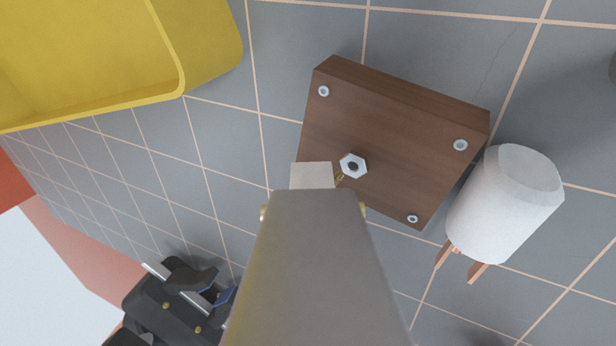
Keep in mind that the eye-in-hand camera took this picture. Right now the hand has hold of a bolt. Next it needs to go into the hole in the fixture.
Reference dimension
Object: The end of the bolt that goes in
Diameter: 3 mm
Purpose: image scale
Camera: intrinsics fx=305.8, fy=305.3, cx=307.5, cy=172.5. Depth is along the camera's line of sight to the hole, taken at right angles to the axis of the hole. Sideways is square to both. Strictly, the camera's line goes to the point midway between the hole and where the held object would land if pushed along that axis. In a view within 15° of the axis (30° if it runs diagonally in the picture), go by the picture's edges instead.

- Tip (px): (340, 173)
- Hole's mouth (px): (352, 166)
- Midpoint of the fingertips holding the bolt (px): (312, 193)
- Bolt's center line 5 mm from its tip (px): (334, 181)
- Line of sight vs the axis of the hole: 40 degrees
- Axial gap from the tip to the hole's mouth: 5 mm
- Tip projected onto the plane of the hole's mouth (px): (345, 166)
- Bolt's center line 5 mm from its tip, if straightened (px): (335, 181)
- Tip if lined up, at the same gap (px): (348, 174)

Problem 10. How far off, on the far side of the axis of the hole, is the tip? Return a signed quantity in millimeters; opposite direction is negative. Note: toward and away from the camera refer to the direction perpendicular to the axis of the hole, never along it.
+2

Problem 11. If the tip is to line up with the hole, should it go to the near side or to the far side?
Near side

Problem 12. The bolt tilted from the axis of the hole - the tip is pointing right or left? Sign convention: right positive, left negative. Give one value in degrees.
+3

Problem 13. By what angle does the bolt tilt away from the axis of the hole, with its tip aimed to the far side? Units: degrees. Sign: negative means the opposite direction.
-1
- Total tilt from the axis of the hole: 3 degrees
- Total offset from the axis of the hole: 3 mm
